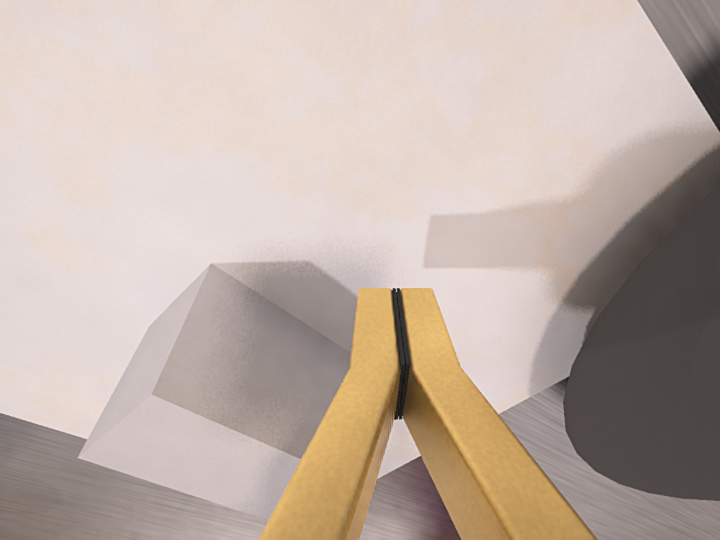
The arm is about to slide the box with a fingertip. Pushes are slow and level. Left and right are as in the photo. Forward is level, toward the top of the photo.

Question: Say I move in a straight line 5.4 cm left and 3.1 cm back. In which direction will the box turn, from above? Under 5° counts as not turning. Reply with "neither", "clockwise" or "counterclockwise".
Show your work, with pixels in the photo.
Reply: The push goes from (393, 317) to (204, 392).
In the photo, it goes mostly left.
The center of mass is at (246, 399). Projected to the push's height, it's at (241, 418).
The push's line passes above the center of mass.
Pushing left, above the center of mass, turns it counterclockwise.
Answer: counterclockwise

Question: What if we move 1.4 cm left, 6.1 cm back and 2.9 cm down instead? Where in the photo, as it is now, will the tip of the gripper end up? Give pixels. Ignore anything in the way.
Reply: (343, 373)
